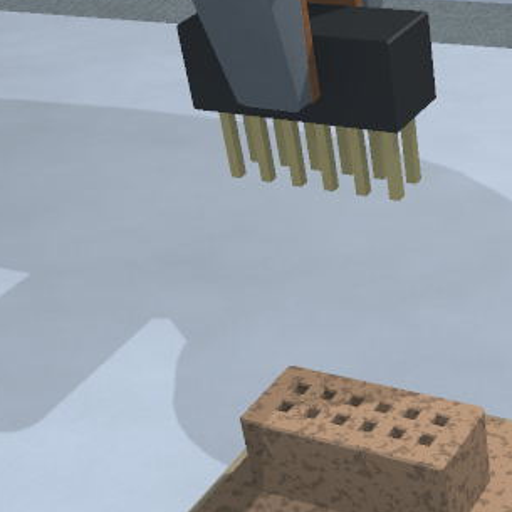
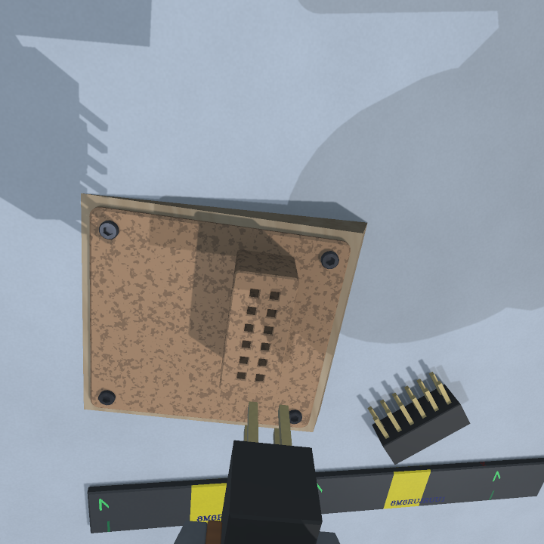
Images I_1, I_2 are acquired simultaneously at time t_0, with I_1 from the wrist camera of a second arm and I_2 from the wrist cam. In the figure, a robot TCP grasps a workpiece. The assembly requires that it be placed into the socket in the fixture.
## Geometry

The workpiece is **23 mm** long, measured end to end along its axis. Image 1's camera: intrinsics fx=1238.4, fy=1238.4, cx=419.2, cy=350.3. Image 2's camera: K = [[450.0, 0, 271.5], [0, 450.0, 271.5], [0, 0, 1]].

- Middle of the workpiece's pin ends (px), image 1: (324, 178)
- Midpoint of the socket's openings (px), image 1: (360, 412)
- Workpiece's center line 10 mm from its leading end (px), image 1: (314, 111)
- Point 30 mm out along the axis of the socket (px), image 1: (335, 247)
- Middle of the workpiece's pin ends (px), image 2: (257, 463)
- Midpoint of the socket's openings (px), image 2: (257, 337)
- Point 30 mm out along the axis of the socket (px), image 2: (257, 418)
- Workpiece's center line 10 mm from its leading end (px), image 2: (257, 513)
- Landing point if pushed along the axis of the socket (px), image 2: (257, 337)
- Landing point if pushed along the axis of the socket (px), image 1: (360, 412)

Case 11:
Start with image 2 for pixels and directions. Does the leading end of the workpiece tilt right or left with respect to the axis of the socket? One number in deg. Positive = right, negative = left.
0

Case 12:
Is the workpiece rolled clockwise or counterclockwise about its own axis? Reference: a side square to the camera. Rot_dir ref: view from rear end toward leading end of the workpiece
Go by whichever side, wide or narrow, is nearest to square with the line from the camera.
Clockwise

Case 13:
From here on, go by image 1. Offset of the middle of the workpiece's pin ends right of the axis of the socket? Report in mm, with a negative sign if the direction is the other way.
0.0
